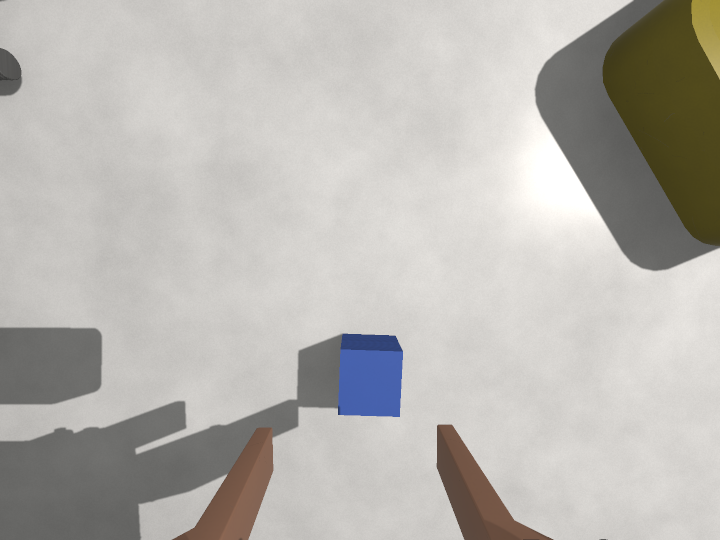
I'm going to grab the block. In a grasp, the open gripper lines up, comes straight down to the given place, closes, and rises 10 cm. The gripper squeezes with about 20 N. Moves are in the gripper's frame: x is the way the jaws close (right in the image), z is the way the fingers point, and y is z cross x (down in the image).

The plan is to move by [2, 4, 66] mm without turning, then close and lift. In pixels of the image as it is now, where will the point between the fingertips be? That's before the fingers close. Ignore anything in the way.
[358, 380]

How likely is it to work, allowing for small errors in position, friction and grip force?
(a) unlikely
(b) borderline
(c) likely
c

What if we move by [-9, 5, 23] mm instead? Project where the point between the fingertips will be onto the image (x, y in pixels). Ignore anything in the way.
[332, 424]

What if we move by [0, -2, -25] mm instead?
[356, 500]

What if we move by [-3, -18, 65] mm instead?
[348, 341]

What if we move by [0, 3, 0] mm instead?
[355, 455]
